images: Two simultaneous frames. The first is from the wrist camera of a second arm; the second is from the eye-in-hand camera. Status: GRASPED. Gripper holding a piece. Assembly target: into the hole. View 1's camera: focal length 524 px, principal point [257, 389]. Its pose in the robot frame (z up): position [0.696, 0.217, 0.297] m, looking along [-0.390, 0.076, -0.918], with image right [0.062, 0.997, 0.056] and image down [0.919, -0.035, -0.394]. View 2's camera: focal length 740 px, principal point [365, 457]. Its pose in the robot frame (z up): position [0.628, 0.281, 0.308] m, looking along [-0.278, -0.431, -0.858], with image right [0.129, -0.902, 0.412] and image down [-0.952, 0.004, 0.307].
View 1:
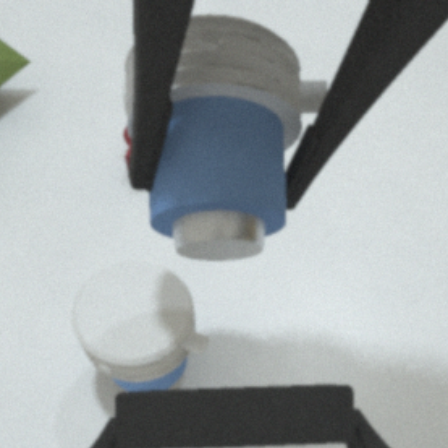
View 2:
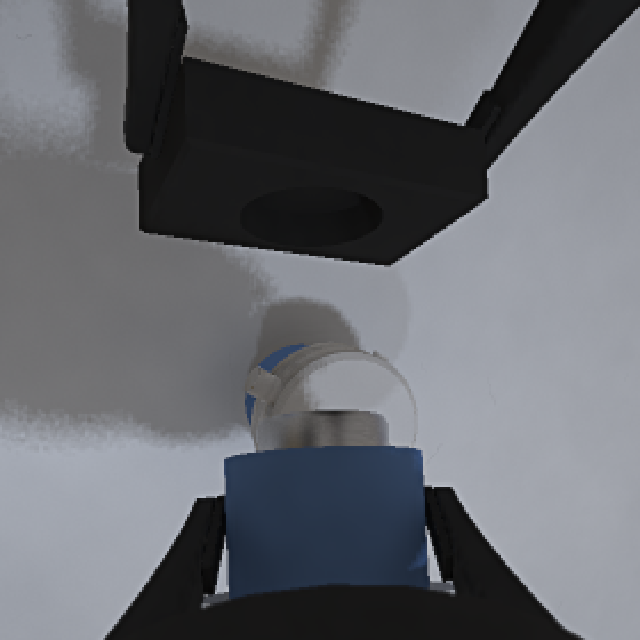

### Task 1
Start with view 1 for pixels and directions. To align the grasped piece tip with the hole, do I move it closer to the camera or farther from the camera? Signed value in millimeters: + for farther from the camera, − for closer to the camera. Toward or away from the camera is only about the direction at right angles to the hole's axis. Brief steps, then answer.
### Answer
View 1: tip at [219, 251], hole at [233, 387]
View 2: tip at [322, 420], hole at [311, 219]
Let g be the gap along the axis, d the offset away from view 1's camera, and s the offset to the right in view 1
s ≈ -2.8 mm
In view 1 it looks 43.7 mm out along the axis: 1.0 g + 0.01 d = 43.7
In view 2 it looks 0.3 mm across the axis (right is positive): -0.4 d - 0.92 s = 0.3
Solving: g = 43.6 mm, d = 5.7 mm
Answer: -5.7

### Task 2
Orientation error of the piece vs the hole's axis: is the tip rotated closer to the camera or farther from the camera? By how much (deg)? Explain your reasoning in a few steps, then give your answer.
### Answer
If it were straight, the piece would be seen about 104° from end-on
It's seen about 104° from end-on
Its tail end leans 104 - 104 = 0°
Answer: 0°

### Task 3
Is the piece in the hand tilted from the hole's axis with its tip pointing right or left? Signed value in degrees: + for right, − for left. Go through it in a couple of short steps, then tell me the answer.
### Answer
Tip at [219, 251]
50 mm back along its center line: [214, 93]
If it were straight, that would be at [214, 93]
The difference has a component of 0.0 px left
At about 3.15 px/mm, that's 0.0 / 3.15 = 0.0 mm
Its tail end leans asin(0.0 / 50) = 0° that way
Answer: 0

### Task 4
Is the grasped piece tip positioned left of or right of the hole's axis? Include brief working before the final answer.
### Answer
Tip at [219, 251], hole at [233, 387]
Gap along the axis ≈ 43.6 mm
Pushed straight in, it lands at [224, 387]
Its miss has a component of 8.8 px left
Scale that way ≈ 3.17 px/mm
Offset = 8.8 / 3.17 = 2.8 mm
Answer: left
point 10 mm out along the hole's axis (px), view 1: [232, 355]
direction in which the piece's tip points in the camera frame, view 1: [0.03, 1.00, 0.02]
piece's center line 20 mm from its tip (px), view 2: [326, 510]
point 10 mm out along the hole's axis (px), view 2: [313, 263]
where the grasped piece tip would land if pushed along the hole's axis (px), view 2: [313, 230]

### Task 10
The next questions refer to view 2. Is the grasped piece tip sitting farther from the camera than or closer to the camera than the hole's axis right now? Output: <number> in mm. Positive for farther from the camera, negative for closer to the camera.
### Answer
6.1
